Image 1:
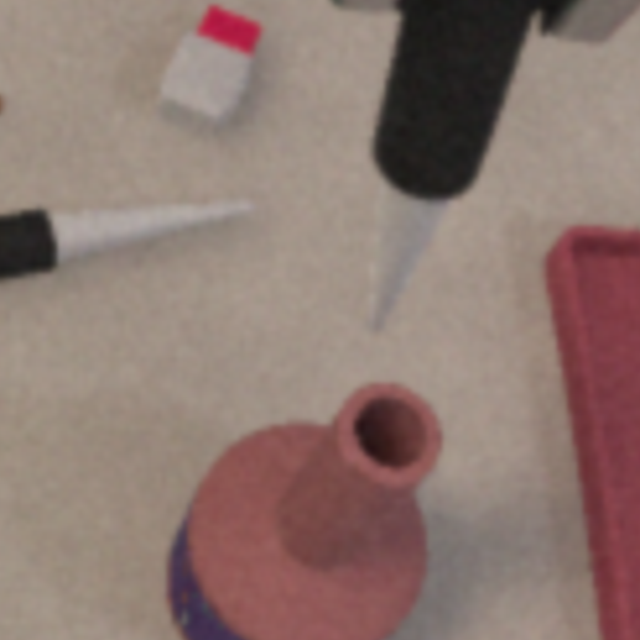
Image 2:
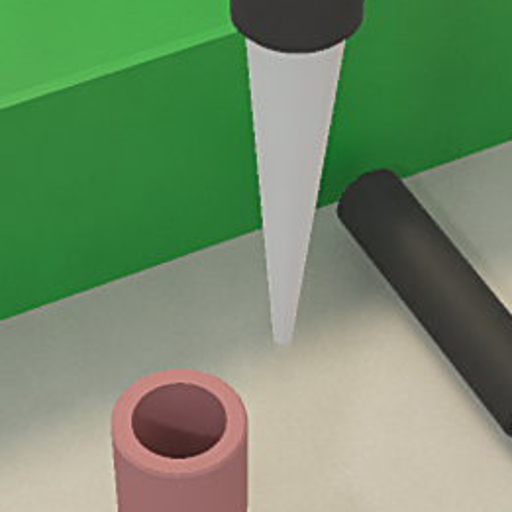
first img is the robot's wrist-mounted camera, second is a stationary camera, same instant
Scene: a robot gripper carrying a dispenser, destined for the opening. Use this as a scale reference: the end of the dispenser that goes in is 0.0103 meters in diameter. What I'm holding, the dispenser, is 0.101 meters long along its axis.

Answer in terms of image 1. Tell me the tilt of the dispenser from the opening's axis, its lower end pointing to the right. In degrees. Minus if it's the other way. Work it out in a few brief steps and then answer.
Lower end at [374, 327]
50 mm back along its center line: [434, 127]
If it were straight, that would be at [483, 146]
The difference has a component of 44.9 px to the left
At about 8.2 px/mm, that's 44.9 / 8.2 = 5.5 mm
Its top leans asin(5.5 / 50) = 6° that way, so its lower end points to the right
So: +6

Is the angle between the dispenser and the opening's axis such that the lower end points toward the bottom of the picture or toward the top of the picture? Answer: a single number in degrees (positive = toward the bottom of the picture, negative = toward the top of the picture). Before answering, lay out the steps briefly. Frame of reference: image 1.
Lower end at [374, 327]
50 mm back along its center line: [434, 127]
If it were straight, that would be at [483, 146]
The difference has a component of 17.4 px toward the top of the picture
At about 7.44 px/mm, that's 17.4 / 7.44 = 2.3 mm
Its top leans asin(2.3 / 50) = 3° that way, so its lower end points toward the bottom of the picture
So: +3

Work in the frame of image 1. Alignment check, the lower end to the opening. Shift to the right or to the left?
Right

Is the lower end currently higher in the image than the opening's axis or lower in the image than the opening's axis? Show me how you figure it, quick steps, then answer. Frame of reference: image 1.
Lower end at [374, 327], opening at [391, 432]
Gap along the axis ≈ 6.9 mm
Pushed straight in, it lands at [362, 347]
Its miss has a component of 84.8 px toward the top of the picture
Scale that way ≈ 6.37 px/mm
Offset = 84.8 / 6.37 = 13.3 mm
So: Higher

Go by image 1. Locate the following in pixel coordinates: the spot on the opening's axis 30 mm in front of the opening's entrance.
[453, 347]

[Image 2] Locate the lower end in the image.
[282, 338]

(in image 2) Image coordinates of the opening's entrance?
[179, 420]

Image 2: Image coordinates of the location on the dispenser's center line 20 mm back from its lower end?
[288, 203]

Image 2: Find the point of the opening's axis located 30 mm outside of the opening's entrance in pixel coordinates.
[172, 244]

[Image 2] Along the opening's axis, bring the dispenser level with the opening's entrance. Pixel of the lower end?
[281, 376]

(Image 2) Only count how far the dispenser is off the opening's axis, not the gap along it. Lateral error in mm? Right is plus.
12.0 mm

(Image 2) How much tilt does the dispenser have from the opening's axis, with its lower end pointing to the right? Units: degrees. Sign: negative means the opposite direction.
-1
